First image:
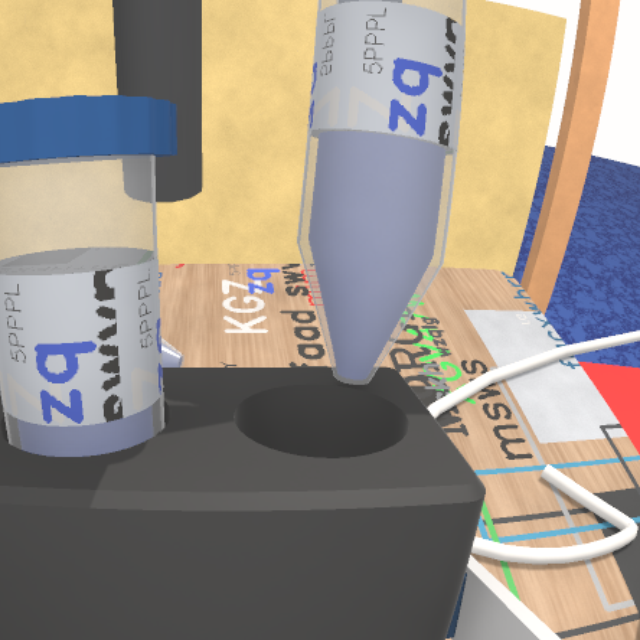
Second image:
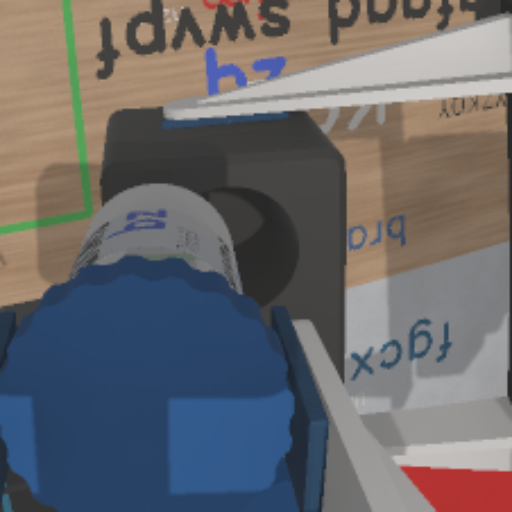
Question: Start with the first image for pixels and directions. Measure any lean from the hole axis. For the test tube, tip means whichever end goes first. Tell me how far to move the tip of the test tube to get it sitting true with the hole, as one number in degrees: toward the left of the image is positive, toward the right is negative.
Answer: -5.1°
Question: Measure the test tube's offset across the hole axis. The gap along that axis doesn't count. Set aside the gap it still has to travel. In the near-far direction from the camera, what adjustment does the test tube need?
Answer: Move it nearer the camera.
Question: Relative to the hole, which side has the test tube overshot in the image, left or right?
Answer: Right
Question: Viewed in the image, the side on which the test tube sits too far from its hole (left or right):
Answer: Right
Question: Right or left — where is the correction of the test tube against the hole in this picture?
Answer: Left
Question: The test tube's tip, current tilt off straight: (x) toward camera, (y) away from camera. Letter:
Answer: x
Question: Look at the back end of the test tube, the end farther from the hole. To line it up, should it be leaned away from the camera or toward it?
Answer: Toward it
